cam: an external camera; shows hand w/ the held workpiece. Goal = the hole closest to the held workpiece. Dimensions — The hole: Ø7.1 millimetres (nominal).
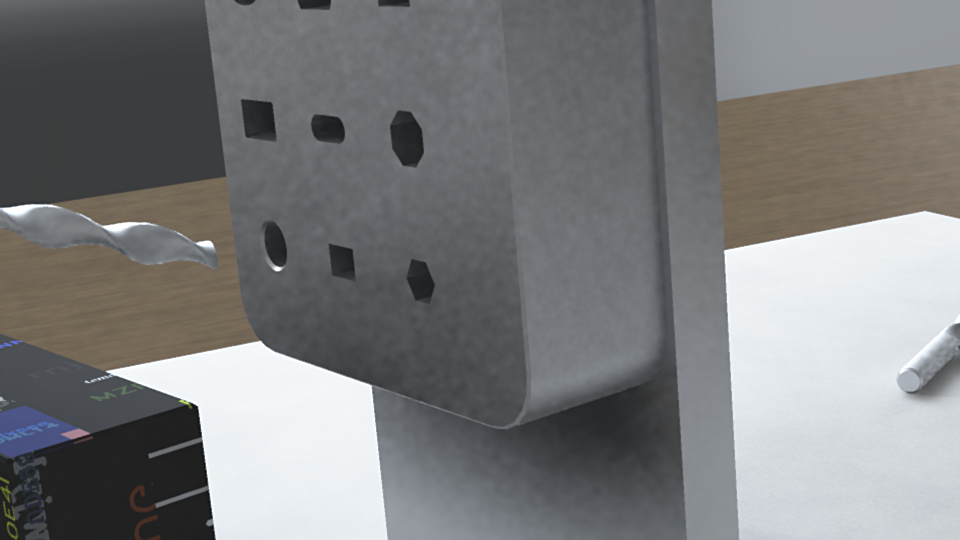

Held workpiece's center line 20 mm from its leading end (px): (88, 233)
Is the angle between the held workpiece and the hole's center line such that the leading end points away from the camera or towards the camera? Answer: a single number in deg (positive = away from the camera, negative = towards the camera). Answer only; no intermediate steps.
+4.6
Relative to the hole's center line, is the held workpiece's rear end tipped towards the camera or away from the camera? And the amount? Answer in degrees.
4.6° towards
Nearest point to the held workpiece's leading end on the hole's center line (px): (212, 259)
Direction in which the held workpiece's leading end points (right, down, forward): [0.77, 0.15, 0.62]
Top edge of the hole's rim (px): (268, 223)
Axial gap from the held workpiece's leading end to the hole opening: 11 mm
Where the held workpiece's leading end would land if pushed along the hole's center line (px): (272, 241)
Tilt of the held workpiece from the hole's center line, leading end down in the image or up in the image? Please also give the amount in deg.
20.0° down
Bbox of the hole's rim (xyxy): [261, 223, 285, 268]
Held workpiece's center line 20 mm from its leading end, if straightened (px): (87, 283)
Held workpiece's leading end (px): (211, 255)
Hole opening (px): (273, 245)
